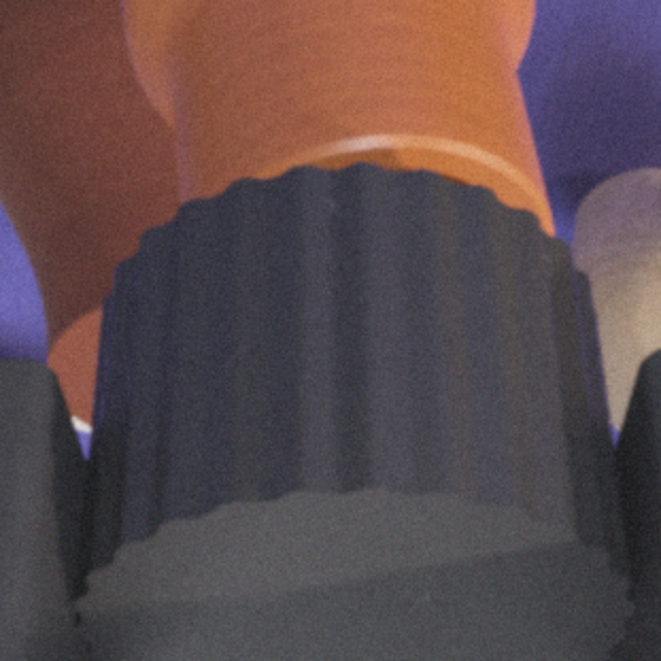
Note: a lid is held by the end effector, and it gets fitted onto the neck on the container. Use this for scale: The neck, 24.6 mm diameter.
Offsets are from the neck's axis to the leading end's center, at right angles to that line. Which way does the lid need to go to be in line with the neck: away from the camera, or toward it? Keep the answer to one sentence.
It needs to go away from the camera.
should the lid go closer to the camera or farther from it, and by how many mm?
farther from the camera, 4 mm
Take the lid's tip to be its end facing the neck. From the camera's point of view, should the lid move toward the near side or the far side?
Toward the far side.
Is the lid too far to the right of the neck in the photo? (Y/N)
N
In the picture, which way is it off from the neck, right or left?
left
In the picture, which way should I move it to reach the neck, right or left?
right
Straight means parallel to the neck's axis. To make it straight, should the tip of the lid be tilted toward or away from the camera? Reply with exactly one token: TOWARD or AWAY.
TOWARD
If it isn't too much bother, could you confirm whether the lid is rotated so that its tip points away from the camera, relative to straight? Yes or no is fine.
Yes
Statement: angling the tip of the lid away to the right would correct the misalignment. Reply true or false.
false
